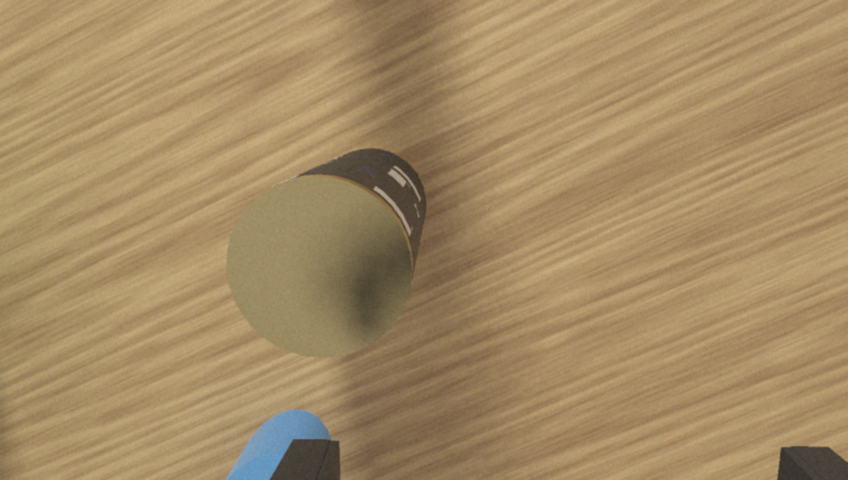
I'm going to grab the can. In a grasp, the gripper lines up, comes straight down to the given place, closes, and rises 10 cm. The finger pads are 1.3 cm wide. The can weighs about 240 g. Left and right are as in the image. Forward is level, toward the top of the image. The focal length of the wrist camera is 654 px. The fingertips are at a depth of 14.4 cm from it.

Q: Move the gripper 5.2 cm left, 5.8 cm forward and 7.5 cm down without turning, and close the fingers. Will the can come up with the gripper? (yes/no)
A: no

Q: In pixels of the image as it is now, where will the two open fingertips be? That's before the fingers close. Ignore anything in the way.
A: [212, 171] and [510, 171]

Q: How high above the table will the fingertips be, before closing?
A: 10.6 cm

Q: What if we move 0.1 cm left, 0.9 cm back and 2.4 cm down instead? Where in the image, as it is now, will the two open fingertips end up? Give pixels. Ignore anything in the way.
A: [351, 447] and [721, 453]
